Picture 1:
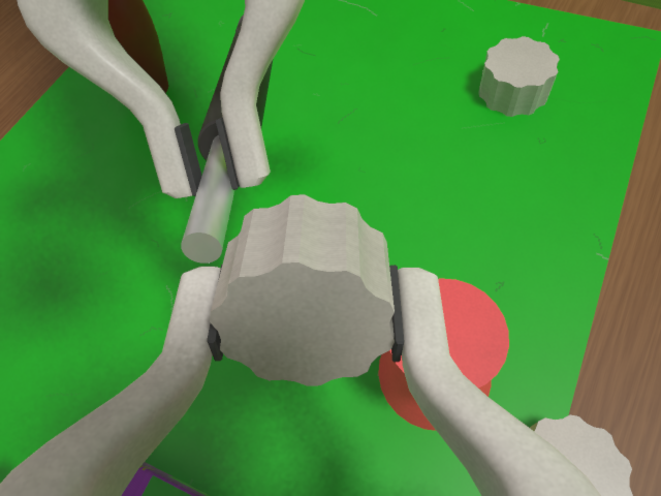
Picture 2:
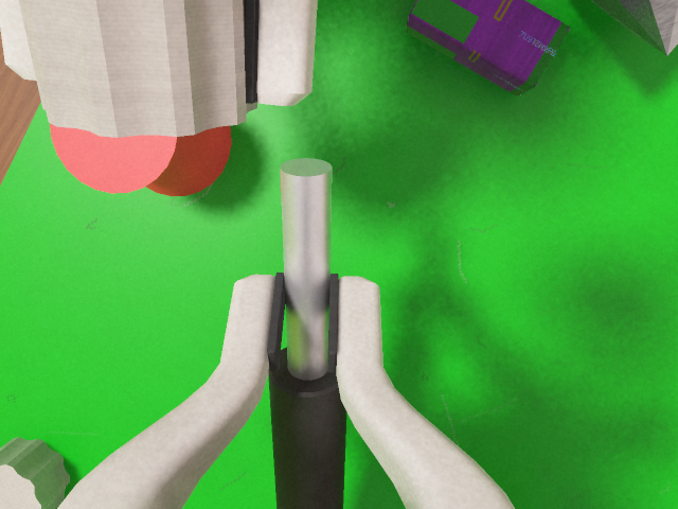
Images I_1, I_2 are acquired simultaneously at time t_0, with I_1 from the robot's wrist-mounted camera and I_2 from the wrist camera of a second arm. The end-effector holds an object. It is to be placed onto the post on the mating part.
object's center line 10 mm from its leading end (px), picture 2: (147, 36)
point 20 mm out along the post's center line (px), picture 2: (304, 35)
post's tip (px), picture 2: (306, 166)
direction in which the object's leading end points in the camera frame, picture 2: [-0.06, 0.86, 0.50]
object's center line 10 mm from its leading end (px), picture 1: (305, 299)
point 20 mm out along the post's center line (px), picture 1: (183, 320)
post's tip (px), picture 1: (201, 248)
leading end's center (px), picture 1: (308, 261)
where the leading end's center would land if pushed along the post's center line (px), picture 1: (308, 231)
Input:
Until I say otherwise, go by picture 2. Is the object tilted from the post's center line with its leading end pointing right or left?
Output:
left
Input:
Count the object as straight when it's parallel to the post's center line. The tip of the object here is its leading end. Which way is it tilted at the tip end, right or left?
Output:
left
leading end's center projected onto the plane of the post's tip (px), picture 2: (164, 164)
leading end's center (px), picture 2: (155, 106)
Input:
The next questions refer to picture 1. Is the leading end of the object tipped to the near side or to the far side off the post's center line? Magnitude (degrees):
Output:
near side, 0.4°
